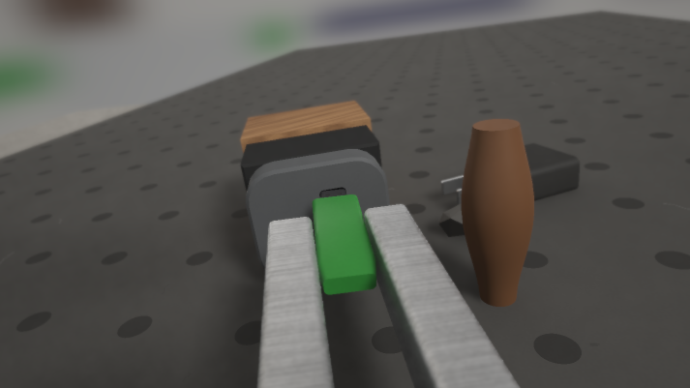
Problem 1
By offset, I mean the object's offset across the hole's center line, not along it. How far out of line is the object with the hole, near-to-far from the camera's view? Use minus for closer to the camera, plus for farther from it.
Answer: -3 mm

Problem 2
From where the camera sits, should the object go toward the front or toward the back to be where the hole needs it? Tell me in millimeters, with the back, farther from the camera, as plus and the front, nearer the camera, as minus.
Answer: +3 mm

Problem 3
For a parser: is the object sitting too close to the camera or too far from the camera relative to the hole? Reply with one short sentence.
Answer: It is too close to the camera.

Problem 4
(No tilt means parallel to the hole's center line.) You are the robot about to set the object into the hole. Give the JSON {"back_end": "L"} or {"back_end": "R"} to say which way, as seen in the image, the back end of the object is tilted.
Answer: {"back_end": "L"}

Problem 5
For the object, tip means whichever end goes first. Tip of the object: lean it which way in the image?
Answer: Left

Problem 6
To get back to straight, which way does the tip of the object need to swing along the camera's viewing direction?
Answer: Away from the camera

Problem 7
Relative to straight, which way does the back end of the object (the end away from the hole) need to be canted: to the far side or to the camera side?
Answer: Camera side
